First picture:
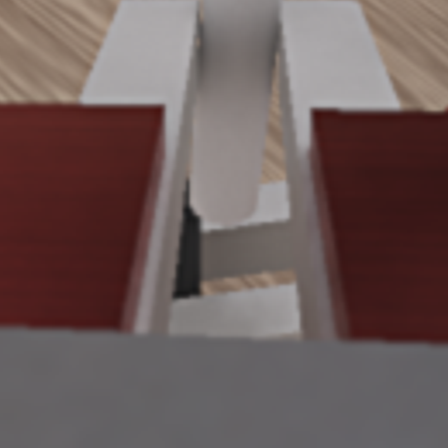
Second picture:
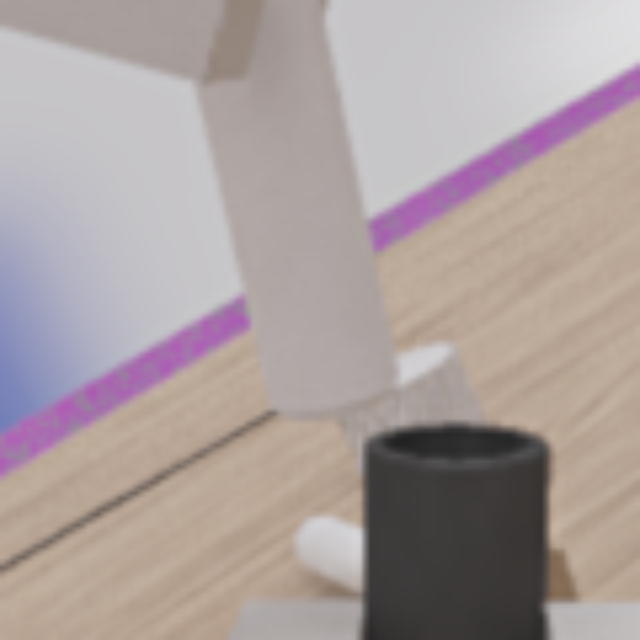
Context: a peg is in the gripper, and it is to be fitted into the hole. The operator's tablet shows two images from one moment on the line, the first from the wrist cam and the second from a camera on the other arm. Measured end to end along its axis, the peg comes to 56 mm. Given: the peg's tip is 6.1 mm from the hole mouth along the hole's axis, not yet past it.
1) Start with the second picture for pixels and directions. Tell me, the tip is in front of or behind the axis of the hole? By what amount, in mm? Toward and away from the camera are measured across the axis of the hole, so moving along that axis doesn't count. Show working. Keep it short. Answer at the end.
The second picture: tip at (338, 405), hole at (456, 442)
The first picture: tip at (222, 202), hole at (152, 198)
Let g be the gap along the axis, d the offset away from the second picture's camera, and s the offset to the right in the second picture
s ≈ -10.8 mm
In the second picture it looks 3.3 mm out along the axis: 0.97 g + 0.23 d + 0.01 s = 3.3
In the first picture it looks 12.2 mm across the axis (right is positive): -1.0 d - 0.09 s = 12.2
Solving: g = 6.2 mm, d = -11.2 mm
Answer: In front, 11.2 mm

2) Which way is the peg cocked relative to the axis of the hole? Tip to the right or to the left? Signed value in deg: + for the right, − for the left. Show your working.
Tip at (338, 405)
30 mm back along its center line: (262, 65)
If it were straight, that would be at (334, 55)
The difference has a component of 72.5 px to the left
At about 11.84 px/mm, that's 72.5 / 11.84 = 6.1 mm
Its back end leans asin(6.1 / 30) = 12° that way, so its tip points to the right
Answer: +12

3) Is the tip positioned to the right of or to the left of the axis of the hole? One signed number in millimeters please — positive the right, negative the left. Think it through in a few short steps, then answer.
Tip at (338, 405), hole at (456, 442)
Gap along the axis ≈ 6.1 mm
Pushed straight in, it lands at (339, 471)
Its miss has a component of 116.7 px to the left
Scale that way ≈ 10.79 px/mm
Offset = 116.7 / 10.79 = 10.8 mm
Answer: -10.8
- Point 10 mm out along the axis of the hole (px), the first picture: (150, 153)
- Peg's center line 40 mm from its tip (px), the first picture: (239, 28)
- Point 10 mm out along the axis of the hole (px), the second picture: (457, 338)
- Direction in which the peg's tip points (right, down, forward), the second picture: [0.23, 0.92, 0.31]
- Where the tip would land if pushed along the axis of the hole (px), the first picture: (222, 230)

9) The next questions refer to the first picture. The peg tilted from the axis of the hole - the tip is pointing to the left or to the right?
Left
